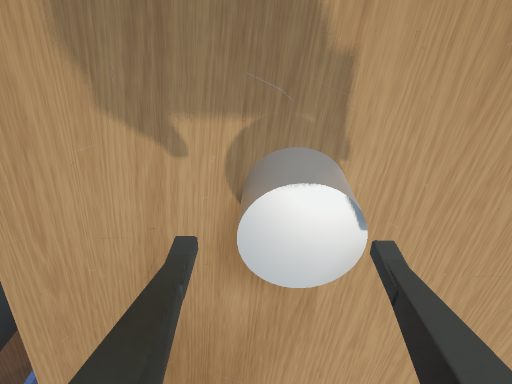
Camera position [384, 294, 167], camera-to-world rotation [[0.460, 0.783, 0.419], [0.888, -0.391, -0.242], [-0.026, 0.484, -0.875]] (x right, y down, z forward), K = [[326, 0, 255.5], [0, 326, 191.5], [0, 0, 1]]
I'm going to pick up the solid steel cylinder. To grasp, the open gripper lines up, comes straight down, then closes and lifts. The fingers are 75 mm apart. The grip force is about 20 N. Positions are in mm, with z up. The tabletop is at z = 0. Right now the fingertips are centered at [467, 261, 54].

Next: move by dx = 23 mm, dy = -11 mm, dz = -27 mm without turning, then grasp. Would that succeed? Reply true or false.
false
